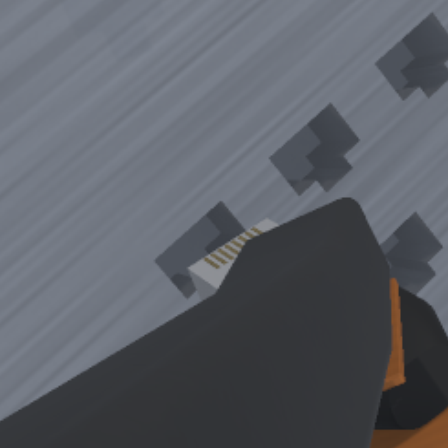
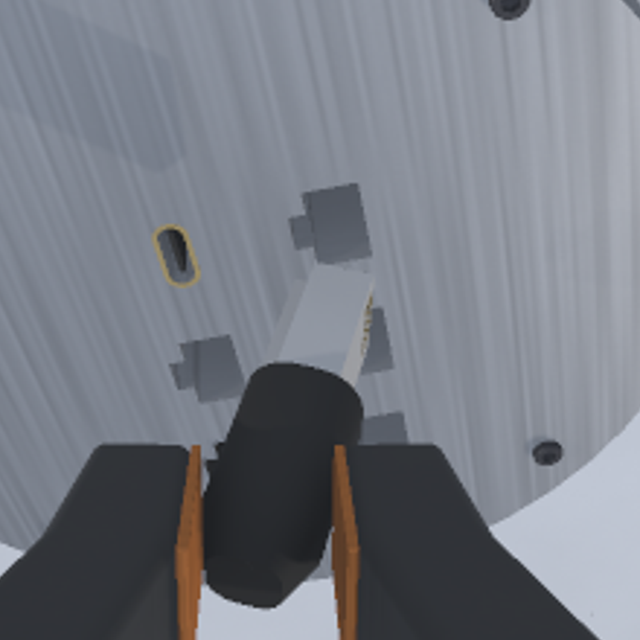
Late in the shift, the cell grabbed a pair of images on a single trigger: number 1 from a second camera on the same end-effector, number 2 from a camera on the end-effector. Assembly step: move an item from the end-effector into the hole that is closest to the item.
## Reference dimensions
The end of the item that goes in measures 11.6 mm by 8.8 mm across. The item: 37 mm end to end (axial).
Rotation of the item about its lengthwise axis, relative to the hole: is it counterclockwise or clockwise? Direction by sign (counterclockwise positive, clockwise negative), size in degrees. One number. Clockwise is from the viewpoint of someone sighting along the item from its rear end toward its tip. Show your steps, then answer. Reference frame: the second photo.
Across its tip, its midline runs from [304, 294] to [381, 311]
Matched to the hole, that would run from [305, 300] to [381, 305]
So it's rolled about 12° clockwise
Final answer: -12
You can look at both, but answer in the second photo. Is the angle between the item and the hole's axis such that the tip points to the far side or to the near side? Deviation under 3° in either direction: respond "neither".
neither
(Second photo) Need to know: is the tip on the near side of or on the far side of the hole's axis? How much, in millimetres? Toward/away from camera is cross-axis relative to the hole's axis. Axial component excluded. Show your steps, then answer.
The second photo: tip at [342, 302], hole at [337, 225]
The first photo: tip at [235, 264], hole at [204, 249]
Let g be the gap along the axis, d the offset away from the second photo's camera, and s the offset to the right in the second photo
s ≈ -0.7 mm
In the second photo it looks 8.6 mm out along the axis: 0.64 g + 0.76 d = 8.6
In the first photo it looks 0.8 mm across the axis (down is positive): -0.78 d - 0.62 s = 0.8
Solving: g = 14.0 mm, d = -0.5 mm
Final answer: 0.5 mm to the near side
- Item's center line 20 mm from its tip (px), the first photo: [327, 323]
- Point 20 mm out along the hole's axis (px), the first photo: [251, 260]
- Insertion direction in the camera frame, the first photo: [-0.40, 0.02, 0.92]
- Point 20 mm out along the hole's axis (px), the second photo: [355, 343]
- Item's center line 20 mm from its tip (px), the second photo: [293, 442]
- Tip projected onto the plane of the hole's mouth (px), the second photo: [331, 223]
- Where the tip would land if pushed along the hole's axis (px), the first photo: [204, 256]
